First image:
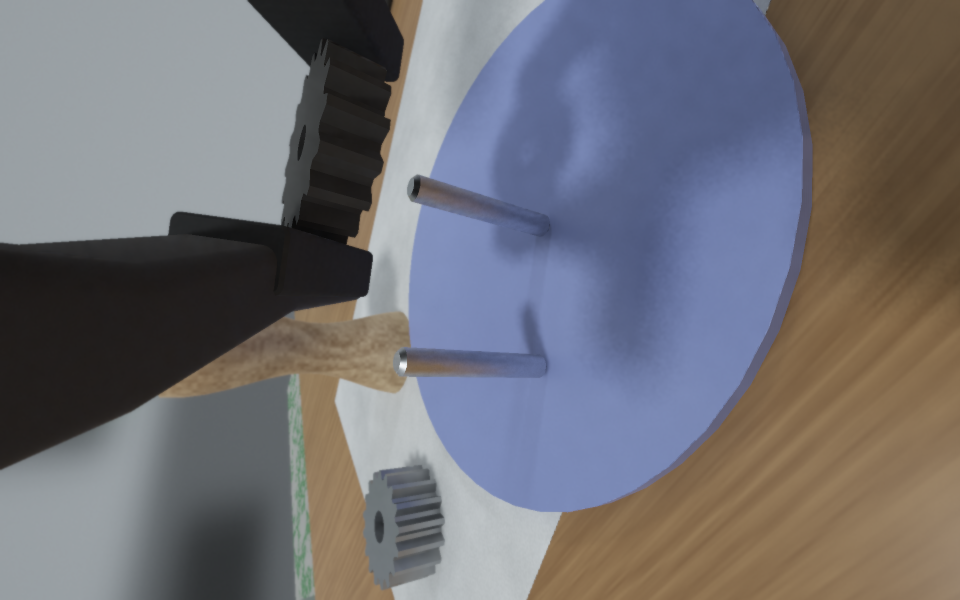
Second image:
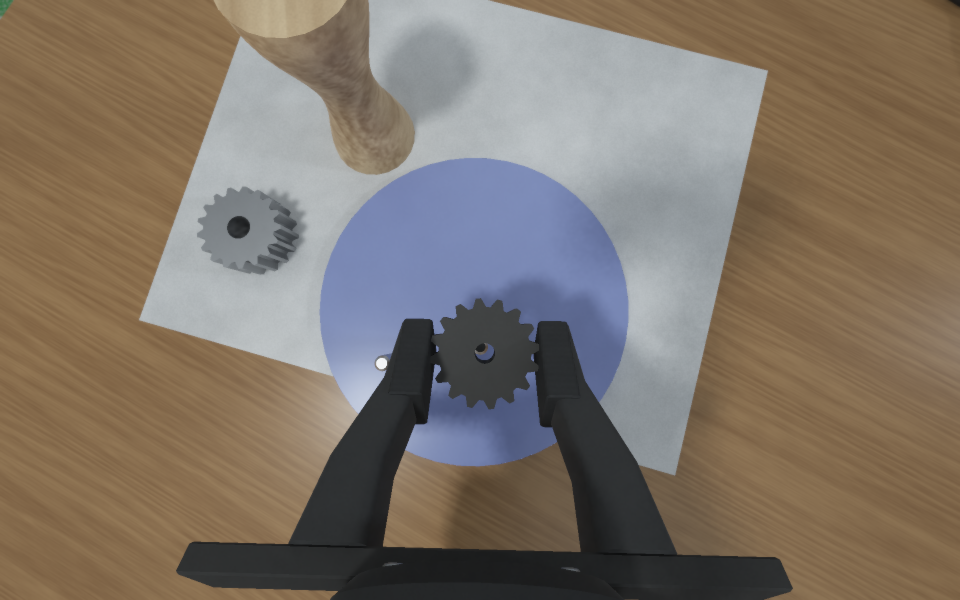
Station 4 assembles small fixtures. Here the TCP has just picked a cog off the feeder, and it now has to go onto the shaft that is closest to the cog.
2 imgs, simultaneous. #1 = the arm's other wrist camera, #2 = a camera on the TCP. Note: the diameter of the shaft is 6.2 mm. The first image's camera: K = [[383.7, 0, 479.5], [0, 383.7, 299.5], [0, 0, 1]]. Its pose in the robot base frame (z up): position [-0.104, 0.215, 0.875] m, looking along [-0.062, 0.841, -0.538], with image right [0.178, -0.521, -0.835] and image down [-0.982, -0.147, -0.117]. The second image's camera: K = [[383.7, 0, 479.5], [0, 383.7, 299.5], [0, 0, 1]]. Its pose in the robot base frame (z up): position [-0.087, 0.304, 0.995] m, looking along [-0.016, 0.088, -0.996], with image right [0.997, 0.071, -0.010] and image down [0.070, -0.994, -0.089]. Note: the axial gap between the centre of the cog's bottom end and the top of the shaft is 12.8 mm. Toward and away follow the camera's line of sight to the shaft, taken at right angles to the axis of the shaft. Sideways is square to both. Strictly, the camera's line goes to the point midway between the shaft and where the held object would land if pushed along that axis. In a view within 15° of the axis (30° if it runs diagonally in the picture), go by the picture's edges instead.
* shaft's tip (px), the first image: (410, 186)
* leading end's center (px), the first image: (354, 160)
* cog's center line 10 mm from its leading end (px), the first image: (302, 143)
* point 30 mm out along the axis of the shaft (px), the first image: (257, 141)
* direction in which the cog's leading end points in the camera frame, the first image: [0.81, 0.12, 0.58]
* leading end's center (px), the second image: (484, 350)
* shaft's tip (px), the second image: (480, 346)
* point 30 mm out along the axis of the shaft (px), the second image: (479, 350)
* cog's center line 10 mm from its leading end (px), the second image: (484, 353)
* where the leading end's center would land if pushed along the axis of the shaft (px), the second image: (484, 349)
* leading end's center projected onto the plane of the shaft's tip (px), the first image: (413, 178)

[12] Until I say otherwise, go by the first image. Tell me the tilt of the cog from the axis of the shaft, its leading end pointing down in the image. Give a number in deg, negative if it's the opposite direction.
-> 1

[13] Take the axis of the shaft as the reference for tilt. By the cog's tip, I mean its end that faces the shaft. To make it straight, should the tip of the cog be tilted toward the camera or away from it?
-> The tip should be tilted 2° toward the camera.

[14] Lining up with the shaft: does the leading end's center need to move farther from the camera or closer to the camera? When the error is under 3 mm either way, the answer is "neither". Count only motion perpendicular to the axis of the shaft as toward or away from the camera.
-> neither

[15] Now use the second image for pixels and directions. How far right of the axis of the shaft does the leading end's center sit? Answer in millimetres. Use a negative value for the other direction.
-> 2
